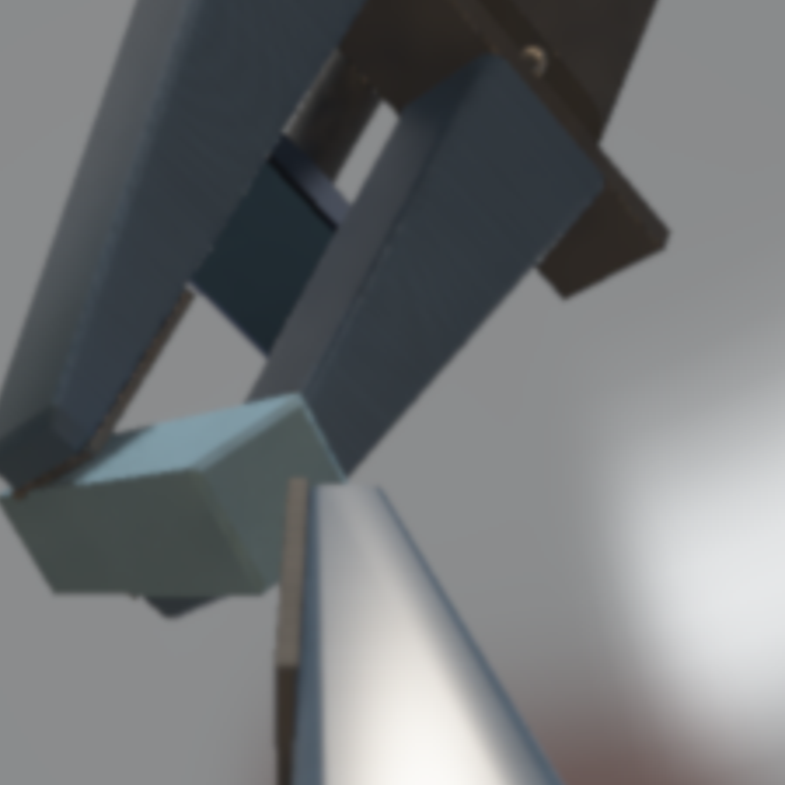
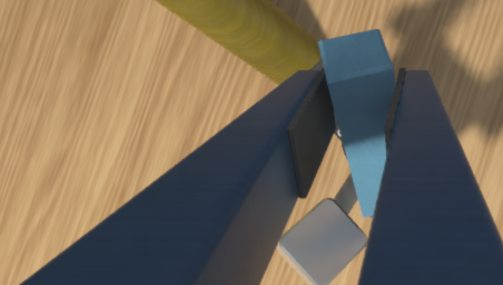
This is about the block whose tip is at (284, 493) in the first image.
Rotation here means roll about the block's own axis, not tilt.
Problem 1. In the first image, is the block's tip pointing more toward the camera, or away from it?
Toward
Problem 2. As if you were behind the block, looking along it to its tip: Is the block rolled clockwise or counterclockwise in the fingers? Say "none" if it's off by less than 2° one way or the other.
Counterclockwise
